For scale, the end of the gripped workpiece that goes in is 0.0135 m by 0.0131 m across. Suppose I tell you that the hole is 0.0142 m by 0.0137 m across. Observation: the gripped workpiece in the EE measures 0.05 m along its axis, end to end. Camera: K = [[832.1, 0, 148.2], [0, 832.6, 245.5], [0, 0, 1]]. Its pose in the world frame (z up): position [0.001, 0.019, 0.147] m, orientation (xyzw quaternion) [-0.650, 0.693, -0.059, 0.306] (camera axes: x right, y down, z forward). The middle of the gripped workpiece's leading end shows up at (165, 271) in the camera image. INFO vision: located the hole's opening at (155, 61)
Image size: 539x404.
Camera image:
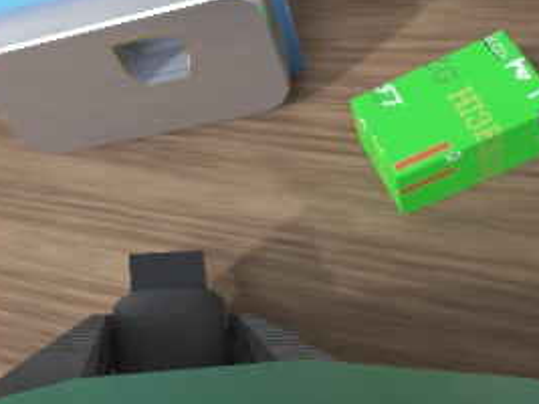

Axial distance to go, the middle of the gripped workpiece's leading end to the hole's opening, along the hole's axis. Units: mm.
45 mm

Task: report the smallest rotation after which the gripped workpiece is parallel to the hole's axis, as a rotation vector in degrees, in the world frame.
[0, -5, -7]

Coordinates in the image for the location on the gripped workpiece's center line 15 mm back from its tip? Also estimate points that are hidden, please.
(171, 340)

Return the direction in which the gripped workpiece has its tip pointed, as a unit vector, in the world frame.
[0.99, 0.12, -0.08]

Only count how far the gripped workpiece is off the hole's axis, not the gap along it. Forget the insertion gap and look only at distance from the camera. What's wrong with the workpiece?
Too far from the camera.

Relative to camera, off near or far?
Far

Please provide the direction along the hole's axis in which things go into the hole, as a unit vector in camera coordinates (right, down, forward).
[0.03, -0.86, 0.50]

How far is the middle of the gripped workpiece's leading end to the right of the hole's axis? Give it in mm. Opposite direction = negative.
3

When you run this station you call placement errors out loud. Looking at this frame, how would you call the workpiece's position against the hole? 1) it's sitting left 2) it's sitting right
2

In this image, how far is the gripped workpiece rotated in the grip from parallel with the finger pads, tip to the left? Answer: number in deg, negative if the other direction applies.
3

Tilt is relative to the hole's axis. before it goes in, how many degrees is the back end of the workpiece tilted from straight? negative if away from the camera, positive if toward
+7°

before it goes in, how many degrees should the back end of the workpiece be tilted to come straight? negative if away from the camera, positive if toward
-7°

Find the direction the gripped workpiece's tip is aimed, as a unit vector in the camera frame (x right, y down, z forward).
[-0.06, -0.80, 0.60]

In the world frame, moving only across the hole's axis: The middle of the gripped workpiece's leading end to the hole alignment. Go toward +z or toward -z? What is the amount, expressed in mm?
9 mm +z

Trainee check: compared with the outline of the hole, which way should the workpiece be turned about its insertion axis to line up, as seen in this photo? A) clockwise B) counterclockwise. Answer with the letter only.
B

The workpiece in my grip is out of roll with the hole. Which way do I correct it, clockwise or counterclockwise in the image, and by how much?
Counterclockwise, by 20°.
